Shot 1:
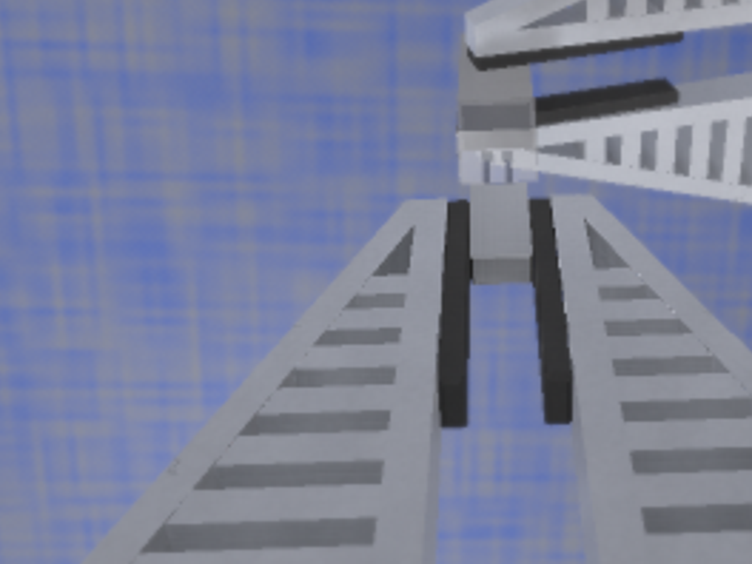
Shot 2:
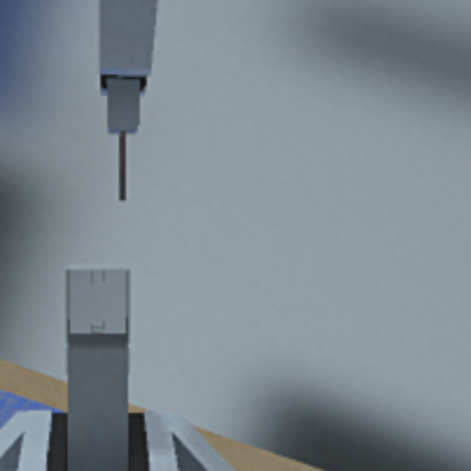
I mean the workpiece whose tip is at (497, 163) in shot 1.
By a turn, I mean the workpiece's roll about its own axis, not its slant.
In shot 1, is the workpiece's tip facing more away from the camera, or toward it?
away
